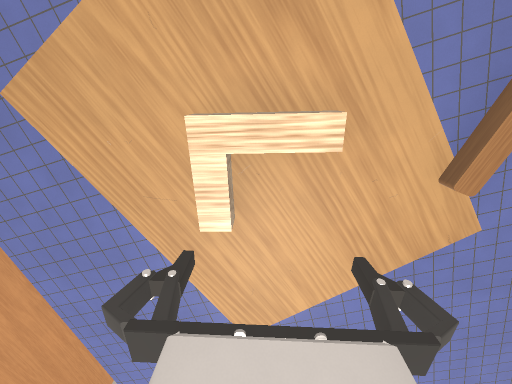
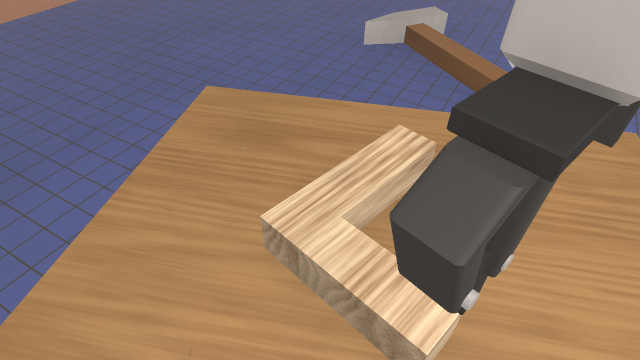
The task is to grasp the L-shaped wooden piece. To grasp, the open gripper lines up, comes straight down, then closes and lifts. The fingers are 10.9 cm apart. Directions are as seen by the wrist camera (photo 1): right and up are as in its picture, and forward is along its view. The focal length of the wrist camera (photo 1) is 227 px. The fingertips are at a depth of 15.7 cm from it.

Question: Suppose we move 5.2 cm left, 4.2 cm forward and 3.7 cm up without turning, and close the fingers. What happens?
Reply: It's held firmly, and lifts cleanly.

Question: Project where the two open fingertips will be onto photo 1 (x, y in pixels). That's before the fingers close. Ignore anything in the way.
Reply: (148, 201) and (272, 205)

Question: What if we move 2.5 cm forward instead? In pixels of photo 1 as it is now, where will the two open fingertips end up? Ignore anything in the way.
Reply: (203, 248) and (338, 253)
